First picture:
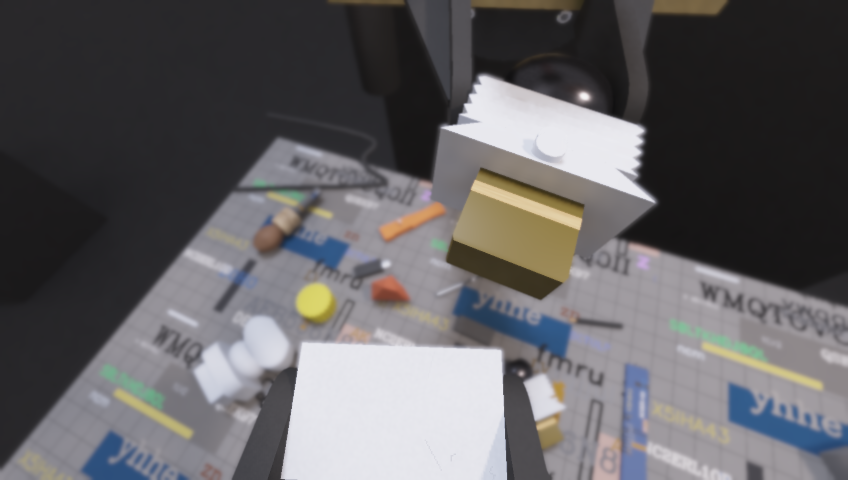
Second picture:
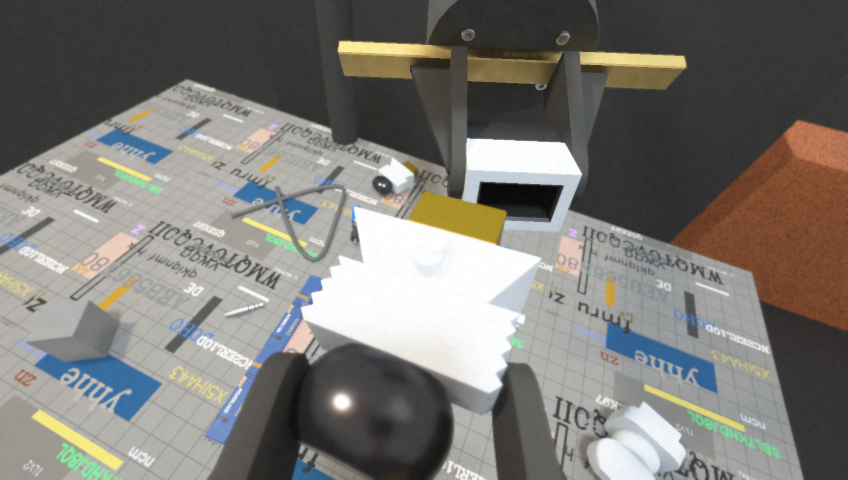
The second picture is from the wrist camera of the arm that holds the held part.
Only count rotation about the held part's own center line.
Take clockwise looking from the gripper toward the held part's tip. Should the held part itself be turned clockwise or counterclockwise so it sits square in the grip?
clockwise
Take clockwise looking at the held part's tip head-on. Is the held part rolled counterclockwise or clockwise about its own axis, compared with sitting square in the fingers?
clockwise
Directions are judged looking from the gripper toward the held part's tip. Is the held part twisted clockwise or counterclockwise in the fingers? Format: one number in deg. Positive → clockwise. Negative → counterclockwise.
-3
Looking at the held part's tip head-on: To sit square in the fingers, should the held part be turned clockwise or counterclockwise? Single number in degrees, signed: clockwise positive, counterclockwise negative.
-3
